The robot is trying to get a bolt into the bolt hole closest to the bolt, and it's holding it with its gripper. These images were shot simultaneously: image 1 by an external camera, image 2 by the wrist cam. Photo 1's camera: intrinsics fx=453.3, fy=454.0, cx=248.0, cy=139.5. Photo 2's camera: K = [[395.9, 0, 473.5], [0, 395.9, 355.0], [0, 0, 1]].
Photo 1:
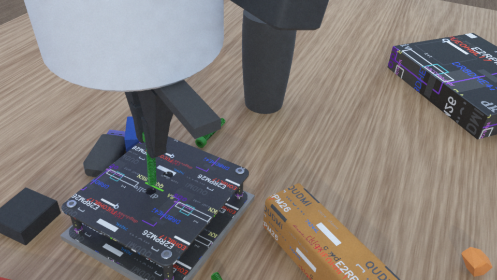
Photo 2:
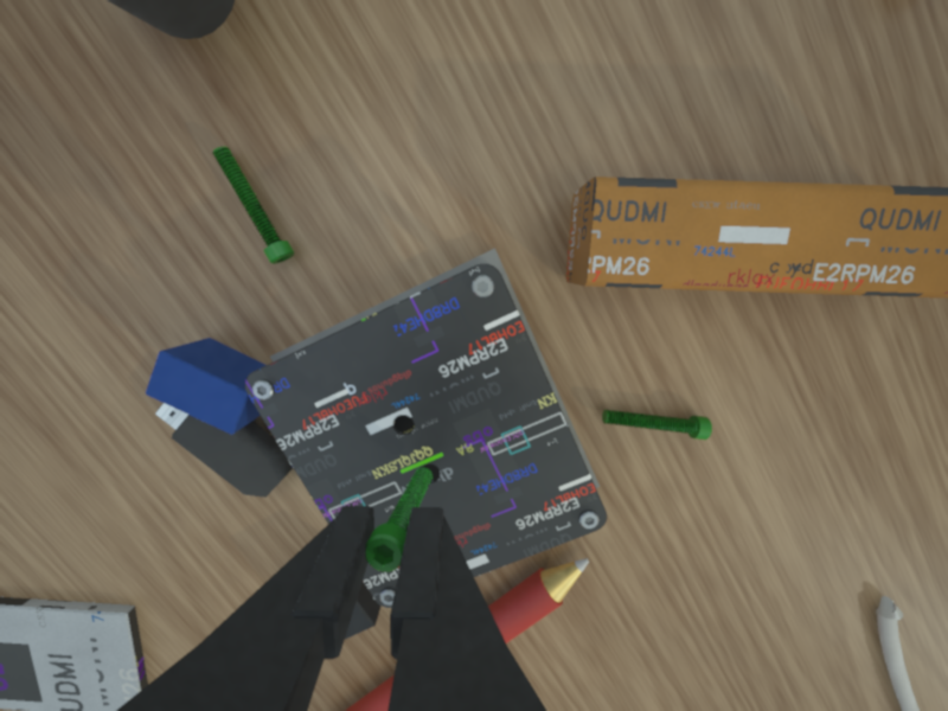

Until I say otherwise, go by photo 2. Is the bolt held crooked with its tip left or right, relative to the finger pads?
right
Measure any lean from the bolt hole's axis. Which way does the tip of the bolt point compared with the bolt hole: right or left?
Right
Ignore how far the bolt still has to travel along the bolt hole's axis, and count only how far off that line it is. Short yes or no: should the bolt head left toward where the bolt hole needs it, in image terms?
No
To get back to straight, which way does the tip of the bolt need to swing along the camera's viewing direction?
Toward the camera
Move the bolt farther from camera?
Yes
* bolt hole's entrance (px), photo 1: (150, 191)
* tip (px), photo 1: (152, 183)
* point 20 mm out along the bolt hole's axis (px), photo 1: (147, 165)
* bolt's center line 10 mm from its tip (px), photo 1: (151, 169)
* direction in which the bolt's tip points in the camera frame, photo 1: [-0.07, 0.85, 0.53]
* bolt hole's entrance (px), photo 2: (429, 473)
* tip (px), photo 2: (423, 475)
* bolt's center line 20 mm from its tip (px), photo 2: (403, 514)
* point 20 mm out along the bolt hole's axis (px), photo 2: (418, 517)
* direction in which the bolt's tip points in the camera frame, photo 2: [0.10, -0.14, 0.99]
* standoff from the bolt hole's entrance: 4.3 mm
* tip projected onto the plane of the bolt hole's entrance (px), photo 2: (425, 467)
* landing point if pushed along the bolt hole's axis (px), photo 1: (153, 188)
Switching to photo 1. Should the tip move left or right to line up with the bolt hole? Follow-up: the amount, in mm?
1.4 mm left
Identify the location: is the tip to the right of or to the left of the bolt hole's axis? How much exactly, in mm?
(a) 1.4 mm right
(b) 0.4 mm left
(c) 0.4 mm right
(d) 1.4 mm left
a
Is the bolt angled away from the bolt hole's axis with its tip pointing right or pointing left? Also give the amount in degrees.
3 degrees left
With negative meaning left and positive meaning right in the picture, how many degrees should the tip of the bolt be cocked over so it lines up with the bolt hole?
3°
